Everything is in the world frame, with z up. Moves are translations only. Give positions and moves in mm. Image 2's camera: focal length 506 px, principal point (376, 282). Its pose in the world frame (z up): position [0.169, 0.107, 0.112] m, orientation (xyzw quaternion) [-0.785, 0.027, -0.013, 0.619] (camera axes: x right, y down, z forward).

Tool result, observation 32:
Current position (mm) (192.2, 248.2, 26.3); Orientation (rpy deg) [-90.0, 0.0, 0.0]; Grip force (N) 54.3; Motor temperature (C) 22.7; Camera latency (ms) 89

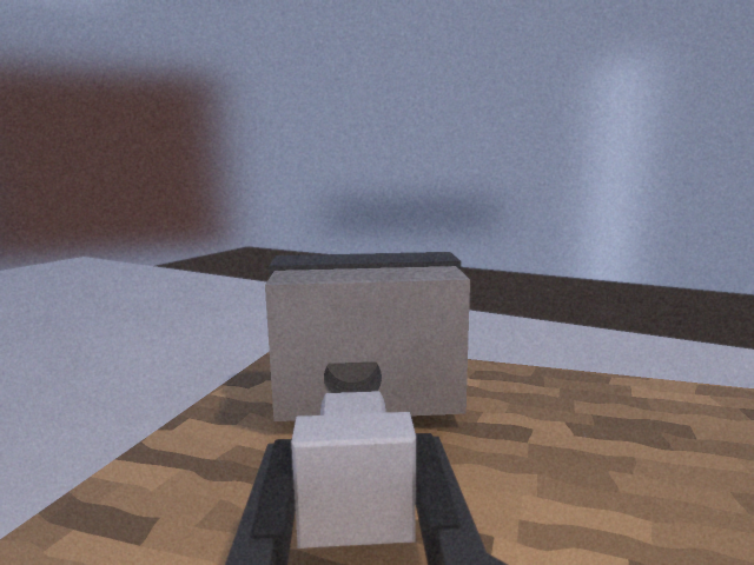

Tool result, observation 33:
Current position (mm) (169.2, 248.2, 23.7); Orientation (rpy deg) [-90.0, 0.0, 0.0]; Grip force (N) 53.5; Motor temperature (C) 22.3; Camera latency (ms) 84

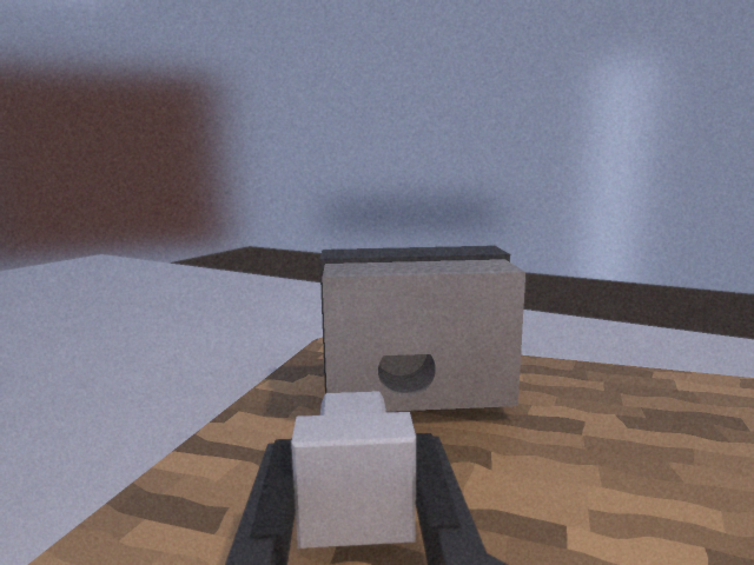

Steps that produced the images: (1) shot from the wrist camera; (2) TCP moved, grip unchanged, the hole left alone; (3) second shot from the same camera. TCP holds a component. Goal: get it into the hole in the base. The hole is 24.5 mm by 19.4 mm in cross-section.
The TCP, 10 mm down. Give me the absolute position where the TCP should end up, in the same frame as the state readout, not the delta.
(169.2, 248.2, 13.7)
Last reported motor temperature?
22.3 C
